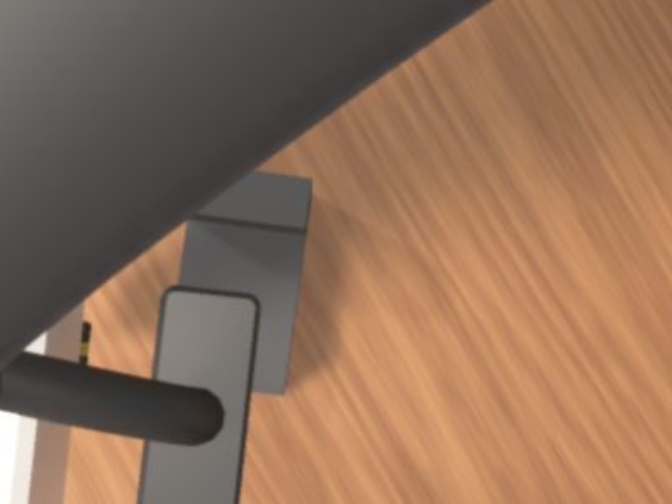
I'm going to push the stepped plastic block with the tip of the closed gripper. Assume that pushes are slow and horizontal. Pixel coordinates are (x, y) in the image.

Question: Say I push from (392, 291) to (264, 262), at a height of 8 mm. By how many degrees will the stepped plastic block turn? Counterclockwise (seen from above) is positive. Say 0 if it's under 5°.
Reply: 0

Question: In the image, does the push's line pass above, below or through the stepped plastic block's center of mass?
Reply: Through it

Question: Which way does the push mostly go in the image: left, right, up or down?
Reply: left
